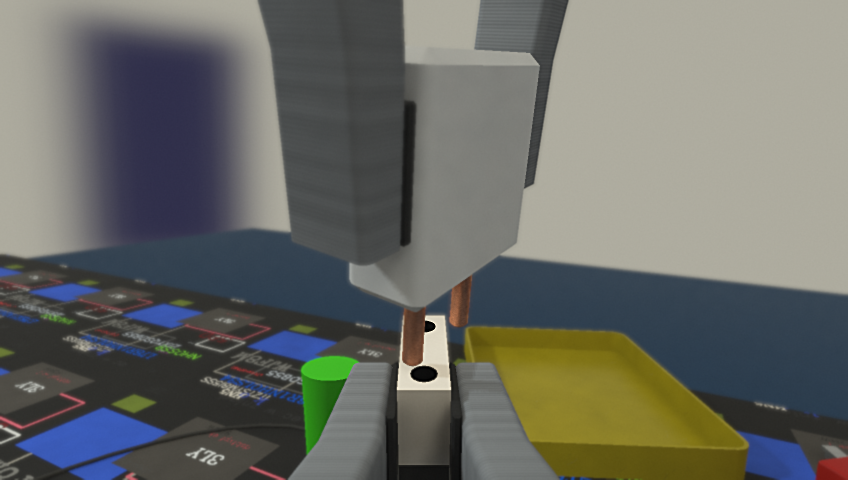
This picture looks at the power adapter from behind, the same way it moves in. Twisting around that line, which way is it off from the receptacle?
Clockwise.
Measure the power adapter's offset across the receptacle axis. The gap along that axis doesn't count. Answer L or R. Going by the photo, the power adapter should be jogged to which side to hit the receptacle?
L
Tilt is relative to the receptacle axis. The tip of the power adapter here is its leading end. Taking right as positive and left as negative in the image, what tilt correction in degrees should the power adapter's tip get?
3°
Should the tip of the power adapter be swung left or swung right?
It should be swung right.
